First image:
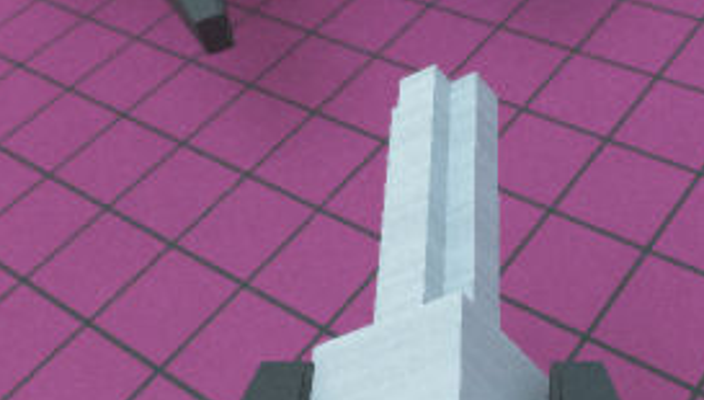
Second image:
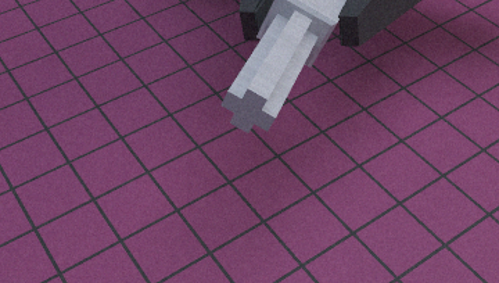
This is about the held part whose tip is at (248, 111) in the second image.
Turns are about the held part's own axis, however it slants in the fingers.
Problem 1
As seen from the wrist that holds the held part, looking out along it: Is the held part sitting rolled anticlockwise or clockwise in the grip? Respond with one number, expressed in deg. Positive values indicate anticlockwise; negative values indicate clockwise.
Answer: 31
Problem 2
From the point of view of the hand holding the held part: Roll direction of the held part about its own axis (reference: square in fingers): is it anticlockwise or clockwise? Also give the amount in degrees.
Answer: Anticlockwise, 31°
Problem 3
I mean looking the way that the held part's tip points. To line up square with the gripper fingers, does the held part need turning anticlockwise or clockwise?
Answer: Clockwise
